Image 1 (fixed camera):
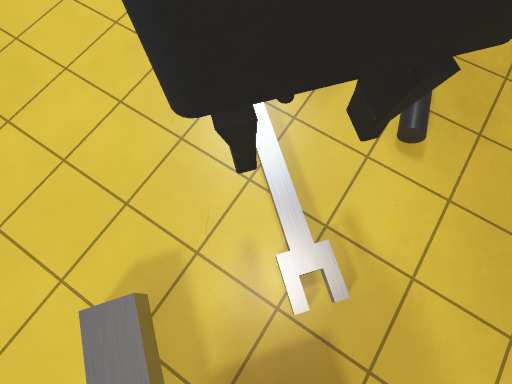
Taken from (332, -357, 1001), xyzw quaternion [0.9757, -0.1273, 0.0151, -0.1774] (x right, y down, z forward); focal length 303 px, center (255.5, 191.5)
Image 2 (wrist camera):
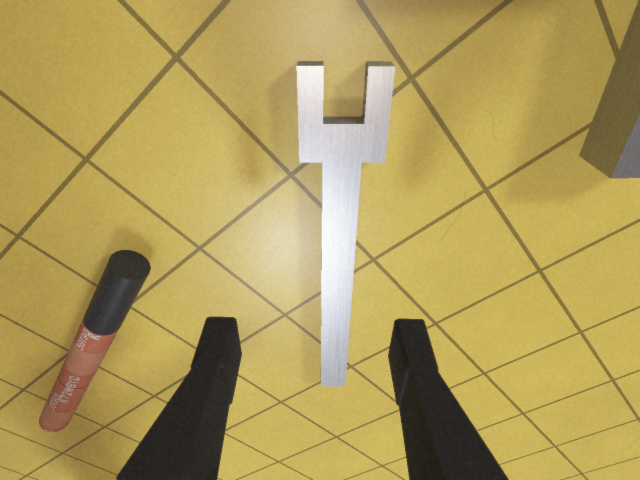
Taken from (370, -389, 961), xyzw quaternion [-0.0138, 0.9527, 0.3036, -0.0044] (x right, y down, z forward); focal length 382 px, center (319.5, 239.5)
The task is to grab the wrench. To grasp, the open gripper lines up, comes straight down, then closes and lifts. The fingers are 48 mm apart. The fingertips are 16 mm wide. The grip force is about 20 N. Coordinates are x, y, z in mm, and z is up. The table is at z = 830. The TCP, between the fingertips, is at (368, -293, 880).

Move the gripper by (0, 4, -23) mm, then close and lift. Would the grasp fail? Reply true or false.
true
